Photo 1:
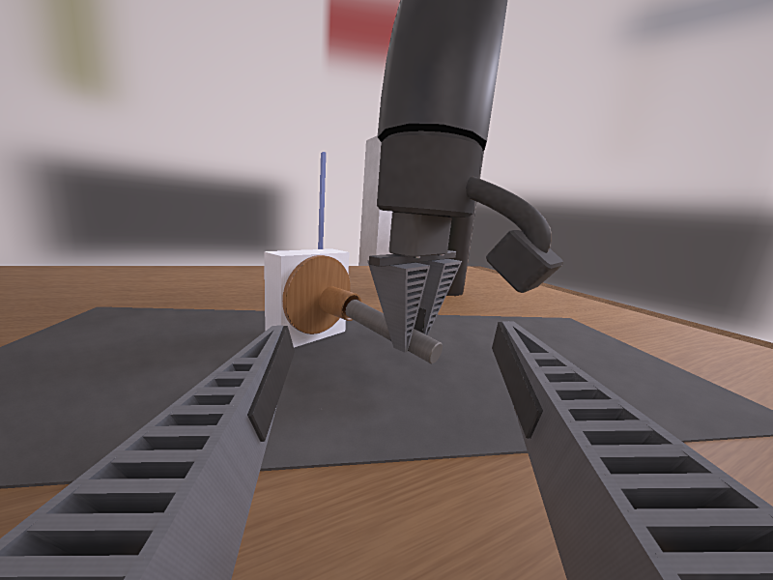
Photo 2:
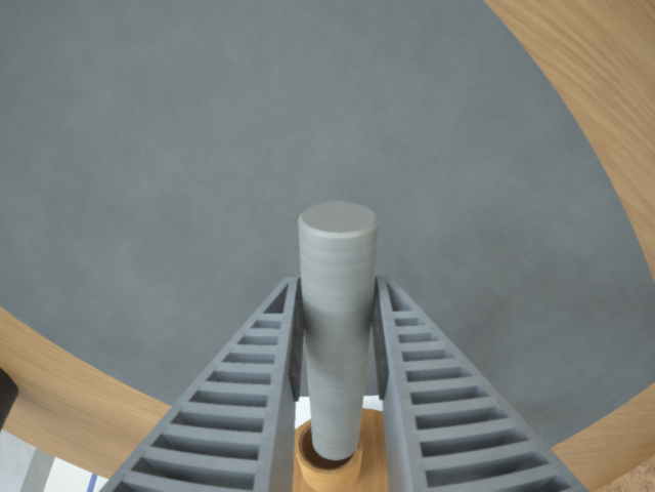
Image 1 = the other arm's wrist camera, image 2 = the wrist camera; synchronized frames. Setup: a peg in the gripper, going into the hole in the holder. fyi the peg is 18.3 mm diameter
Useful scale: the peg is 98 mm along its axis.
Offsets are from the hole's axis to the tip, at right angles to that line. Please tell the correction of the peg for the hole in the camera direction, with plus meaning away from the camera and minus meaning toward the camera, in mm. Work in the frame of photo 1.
+2.8 mm

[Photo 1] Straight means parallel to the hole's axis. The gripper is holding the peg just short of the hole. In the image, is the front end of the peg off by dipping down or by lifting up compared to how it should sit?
up
